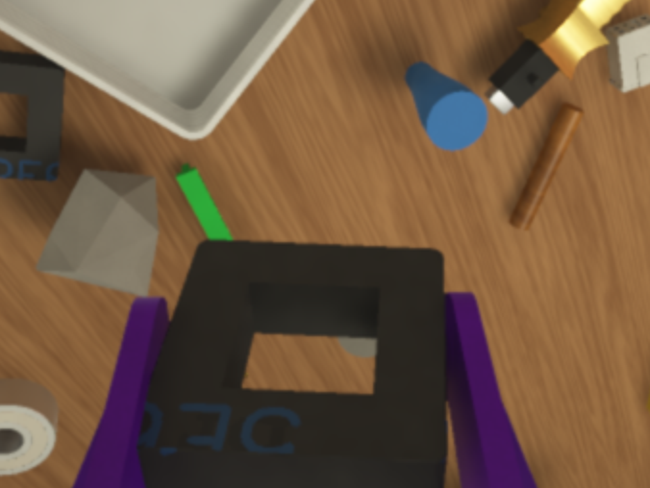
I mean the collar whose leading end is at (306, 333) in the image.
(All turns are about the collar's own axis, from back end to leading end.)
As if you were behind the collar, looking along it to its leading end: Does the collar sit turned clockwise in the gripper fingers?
no
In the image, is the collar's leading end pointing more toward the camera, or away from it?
toward
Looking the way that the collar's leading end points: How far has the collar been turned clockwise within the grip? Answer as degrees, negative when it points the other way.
-6.9
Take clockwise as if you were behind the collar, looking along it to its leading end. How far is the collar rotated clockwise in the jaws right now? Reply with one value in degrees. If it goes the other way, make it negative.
-6.9
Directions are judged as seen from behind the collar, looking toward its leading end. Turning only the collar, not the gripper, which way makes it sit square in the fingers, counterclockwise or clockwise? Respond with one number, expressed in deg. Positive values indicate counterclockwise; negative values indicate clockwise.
-6.9
